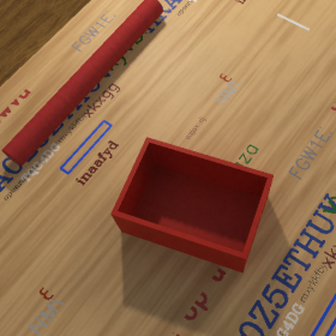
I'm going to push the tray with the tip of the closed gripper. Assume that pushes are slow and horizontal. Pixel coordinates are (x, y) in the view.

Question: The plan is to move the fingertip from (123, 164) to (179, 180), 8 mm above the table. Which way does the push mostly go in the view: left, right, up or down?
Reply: right

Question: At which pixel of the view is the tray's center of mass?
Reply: (194, 206)

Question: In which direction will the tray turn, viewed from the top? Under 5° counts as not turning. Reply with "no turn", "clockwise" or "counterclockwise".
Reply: clockwise
